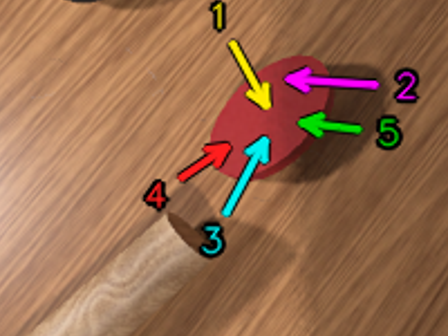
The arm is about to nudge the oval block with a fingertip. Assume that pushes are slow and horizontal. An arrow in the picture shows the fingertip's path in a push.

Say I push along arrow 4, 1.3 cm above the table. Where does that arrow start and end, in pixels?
From (181, 177) to (226, 146)

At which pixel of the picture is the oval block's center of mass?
(274, 118)

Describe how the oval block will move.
It slides along with almost no turn.
